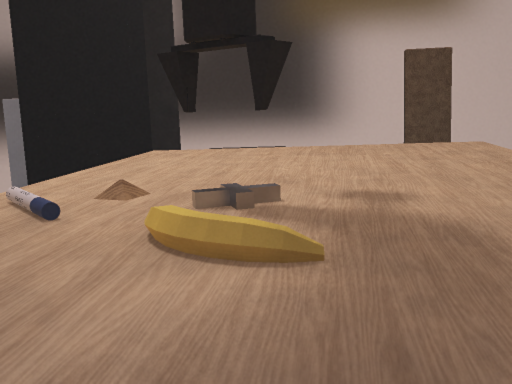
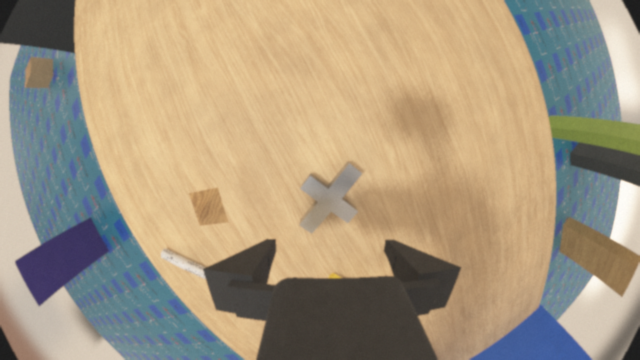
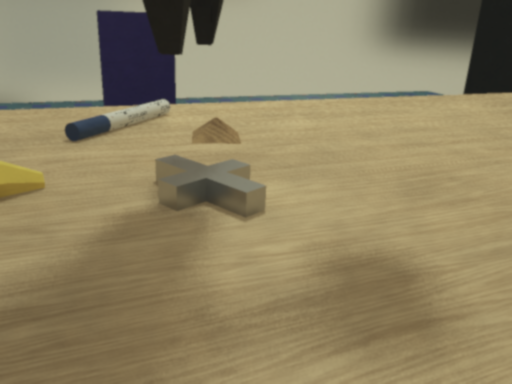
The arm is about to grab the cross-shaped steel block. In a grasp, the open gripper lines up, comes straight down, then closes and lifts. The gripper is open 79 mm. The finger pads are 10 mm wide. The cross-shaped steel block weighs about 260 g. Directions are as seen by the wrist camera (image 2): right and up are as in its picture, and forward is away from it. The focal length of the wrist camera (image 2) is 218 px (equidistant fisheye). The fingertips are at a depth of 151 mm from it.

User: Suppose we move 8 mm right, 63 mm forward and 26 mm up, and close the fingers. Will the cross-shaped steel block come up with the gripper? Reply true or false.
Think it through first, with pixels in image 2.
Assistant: Open fingertips: [296, 201] and [375, 201]
Their height above the table: 21 mm
Way in: clear.
Between the pads: nothing. They close 5 mm short of it.
Answer: false

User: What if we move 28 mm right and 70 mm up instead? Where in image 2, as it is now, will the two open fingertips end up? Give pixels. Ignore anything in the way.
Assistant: [315, 146] and [420, 150]

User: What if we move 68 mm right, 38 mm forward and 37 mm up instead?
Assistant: [361, 190] and [439, 191]

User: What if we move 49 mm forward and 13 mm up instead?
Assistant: [286, 215] and [370, 216]

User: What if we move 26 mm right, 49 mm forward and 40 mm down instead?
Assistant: [314, 269] and [393, 266]

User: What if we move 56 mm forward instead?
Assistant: [287, 228] and [368, 228]

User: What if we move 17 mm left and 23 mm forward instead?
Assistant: [261, 235] and [356, 238]

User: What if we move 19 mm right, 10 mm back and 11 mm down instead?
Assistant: [302, 265] and [411, 261]

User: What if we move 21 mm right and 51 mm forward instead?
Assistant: [308, 229] and [389, 229]
